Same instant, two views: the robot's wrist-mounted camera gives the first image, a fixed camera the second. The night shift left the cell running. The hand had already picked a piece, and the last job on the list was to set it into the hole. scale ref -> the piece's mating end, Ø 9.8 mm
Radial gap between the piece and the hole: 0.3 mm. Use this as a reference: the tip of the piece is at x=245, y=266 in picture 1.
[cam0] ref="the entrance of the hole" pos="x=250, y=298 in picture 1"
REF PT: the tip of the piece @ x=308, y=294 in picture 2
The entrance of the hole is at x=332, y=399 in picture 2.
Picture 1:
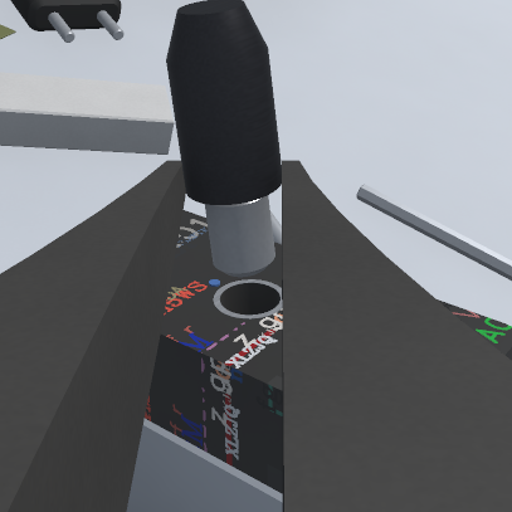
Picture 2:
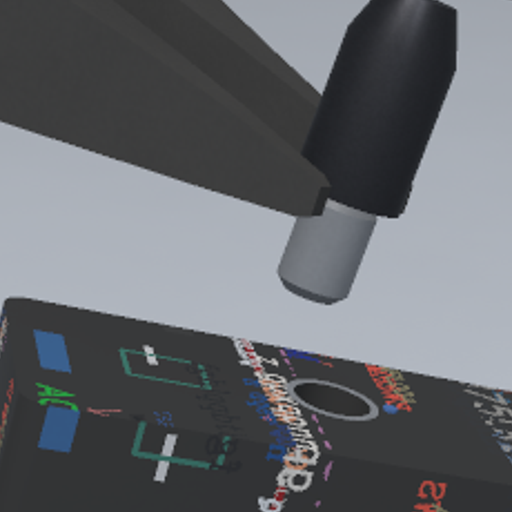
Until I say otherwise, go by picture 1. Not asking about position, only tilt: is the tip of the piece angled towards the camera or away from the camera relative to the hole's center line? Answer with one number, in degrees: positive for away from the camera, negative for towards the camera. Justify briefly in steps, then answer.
Tip at x=245, y=266
30 mm back along its center line: x=221, y=83
If it were straight, that would be at x=242, y=83
The difference has a component of 1.0 px away from the camera
At about 2.08 px/mm, that's 1.0 / 2.08 = 0.5 mm
Its rear end leans asin(0.5 / 30) = 1° that way, so its tip points towards the camera
Answer: -1
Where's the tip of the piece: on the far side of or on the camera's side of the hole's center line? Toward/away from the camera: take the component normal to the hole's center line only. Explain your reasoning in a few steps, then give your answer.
Picture 1: tip at x=245, y=266, hole at x=250, y=298
Picture 2: tip at x=308, y=294, hole at x=332, y=399
Let g be the gap along the axis, d the offset away from picture 1's camera, and s the offset to the right in picture 1
s ≈ -0.7 mm
In picture 1 it looks 5.0 mm out along the axis: 0.85 g + 0.52 d = 5.0
In picture 2 it looks -7.0 mm across the axis (right is positive): 0.84 d - 0.55 s = -7.0
Solving: g = 11.3 mm, d = -8.8 mm
Answer: Camera's side
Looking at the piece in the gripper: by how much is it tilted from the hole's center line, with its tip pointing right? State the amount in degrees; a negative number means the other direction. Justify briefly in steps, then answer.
Tip at x=245, y=266
30 mm back along its center line: x=221, y=83
If it were straight, that would be at x=242, y=83
The difference has a component of 21.5 px left
At about 6.86 px/mm, that's 21.5 / 6.86 = 3.1 mm
Its rear end leans asin(3.1 / 30) = 6° that way, so its tip points right
Answer: 6
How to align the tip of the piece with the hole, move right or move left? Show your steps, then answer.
Tip at x=245, y=266, hole at x=250, y=298
Gap along the axis ≈ 11.2 mm
Pushed straight in, it lands at x=246, y=327
Its miss has a component of 4.4 px left
Scale that way ≈ 6.05 px/mm
Offset = 4.4 / 6.05 = 0.7 mm
Answer: Right
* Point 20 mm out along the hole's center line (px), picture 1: x=248, y=191
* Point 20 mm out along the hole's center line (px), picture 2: x=375, y=258
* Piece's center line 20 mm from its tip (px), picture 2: x=362, y=152
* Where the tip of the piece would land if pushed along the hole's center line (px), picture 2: x=285, y=371
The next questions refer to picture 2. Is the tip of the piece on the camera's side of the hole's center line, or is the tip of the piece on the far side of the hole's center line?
Far side
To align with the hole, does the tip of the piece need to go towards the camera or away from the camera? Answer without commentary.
Towards
